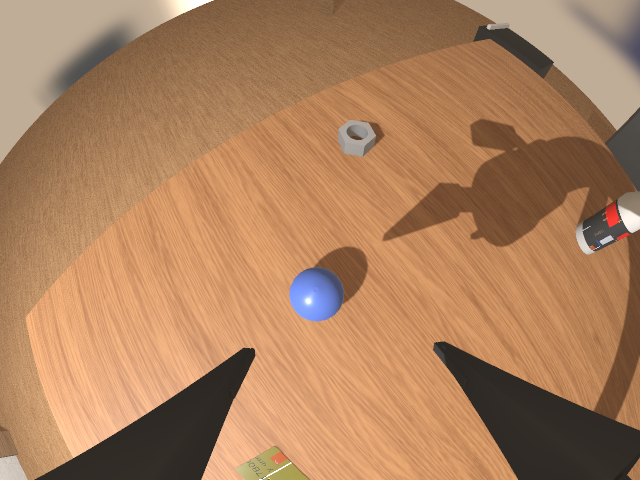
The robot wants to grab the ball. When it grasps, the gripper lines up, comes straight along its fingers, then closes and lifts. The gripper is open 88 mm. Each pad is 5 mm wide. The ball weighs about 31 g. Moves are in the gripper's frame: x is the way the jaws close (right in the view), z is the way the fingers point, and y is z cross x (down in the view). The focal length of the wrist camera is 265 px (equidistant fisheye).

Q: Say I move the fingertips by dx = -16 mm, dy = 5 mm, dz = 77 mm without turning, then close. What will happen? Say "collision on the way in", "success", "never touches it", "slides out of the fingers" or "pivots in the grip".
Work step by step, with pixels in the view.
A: Open fingertips: (259, 309) and (374, 308)
Their height above the table: 46 mm
Way in: clear.
Between the pads: nothing. They close 5 mm short of it.
Answer: never touches it
